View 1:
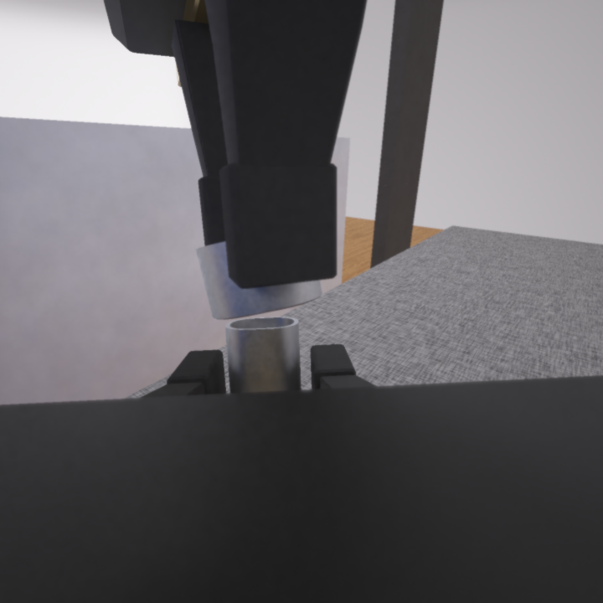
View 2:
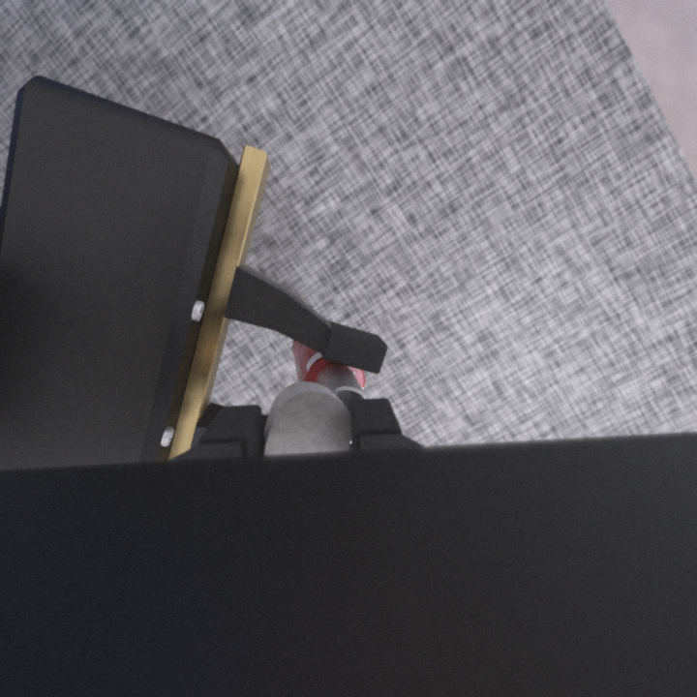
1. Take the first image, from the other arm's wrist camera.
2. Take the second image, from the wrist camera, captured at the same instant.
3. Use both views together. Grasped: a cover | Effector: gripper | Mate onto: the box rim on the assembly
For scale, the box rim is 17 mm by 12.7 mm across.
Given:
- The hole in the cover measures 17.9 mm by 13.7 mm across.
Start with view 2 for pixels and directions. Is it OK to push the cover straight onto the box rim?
No. Tilt the cover's rear end 5° to the left and 8° away from the viewer, pivoting on its leading end. Shift the cover 10.7 mm to the right and 3.4 mm away from the viewer. Then guide it straight on.

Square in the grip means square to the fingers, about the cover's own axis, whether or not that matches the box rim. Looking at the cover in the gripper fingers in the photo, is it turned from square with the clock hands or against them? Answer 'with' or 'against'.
with

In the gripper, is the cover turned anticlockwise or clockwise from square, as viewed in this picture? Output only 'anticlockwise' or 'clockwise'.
clockwise

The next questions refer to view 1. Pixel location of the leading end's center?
[268, 305]

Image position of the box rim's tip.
[262, 322]

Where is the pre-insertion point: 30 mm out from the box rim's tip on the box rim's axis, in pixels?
[254, 189]

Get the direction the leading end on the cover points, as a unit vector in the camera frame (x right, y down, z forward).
[0.20, 0.97, 0.16]

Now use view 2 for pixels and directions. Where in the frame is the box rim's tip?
[343, 416]

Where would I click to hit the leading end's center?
[303, 425]

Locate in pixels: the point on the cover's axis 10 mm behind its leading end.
[307, 437]

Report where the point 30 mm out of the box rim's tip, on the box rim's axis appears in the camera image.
[366, 476]

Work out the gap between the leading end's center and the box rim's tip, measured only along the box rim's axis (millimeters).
6.0 mm

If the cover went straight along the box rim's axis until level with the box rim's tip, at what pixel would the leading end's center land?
[301, 415]

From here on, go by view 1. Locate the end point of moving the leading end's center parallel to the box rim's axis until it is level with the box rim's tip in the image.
[270, 333]
